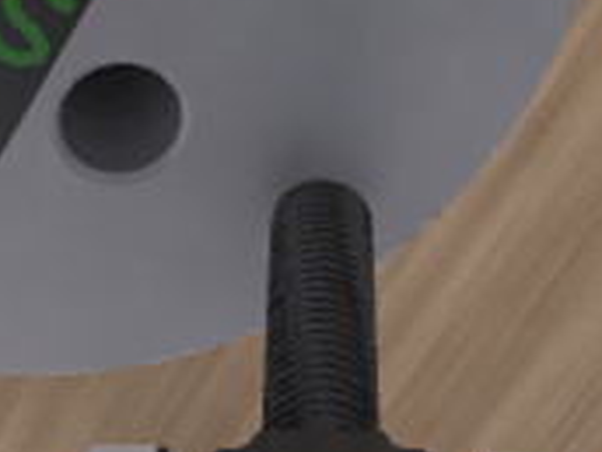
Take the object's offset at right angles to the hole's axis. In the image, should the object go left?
Yes
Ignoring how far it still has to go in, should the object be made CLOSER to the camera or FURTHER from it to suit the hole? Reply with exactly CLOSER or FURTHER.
CLOSER
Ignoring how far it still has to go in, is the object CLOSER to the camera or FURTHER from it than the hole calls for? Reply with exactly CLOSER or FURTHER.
FURTHER
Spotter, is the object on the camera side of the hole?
No
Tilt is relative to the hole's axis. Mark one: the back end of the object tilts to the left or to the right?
left
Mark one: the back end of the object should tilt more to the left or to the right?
right
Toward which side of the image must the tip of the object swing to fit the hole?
Left
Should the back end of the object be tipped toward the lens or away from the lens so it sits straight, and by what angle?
Away from the lens, 3°
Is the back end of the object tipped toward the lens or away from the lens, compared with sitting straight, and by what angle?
Toward the lens, 3°
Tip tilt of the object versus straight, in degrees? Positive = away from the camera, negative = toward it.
+3°
